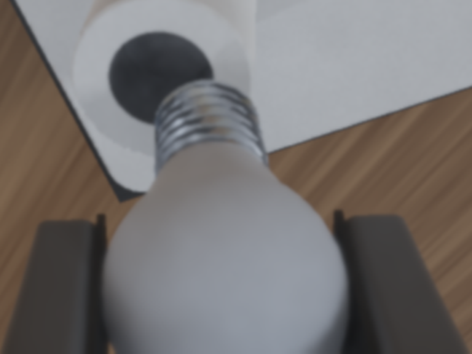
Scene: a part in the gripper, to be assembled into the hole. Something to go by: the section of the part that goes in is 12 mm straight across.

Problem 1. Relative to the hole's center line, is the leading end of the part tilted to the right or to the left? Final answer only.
left

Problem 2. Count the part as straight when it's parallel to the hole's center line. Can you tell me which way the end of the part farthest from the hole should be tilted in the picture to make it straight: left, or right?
Left

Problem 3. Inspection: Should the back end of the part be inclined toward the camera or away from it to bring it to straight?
The back end should be inclined 4° toward the camera.

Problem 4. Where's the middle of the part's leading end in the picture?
(206, 122)

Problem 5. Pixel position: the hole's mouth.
(160, 79)

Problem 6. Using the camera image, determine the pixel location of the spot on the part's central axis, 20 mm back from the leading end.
(219, 249)

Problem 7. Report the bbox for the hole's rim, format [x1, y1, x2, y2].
[108, 31, 214, 126]

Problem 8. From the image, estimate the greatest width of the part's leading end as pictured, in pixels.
103

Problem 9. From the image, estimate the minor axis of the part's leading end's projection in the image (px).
85

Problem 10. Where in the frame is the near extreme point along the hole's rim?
(168, 31)

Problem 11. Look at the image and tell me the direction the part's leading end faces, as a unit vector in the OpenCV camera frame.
[0.02, -0.44, 0.90]

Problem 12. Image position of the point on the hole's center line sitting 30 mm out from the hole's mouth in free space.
(125, 244)

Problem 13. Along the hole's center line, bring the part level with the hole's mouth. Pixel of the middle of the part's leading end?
(208, 103)

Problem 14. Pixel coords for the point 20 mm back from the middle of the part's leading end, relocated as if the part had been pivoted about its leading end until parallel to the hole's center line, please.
(194, 234)
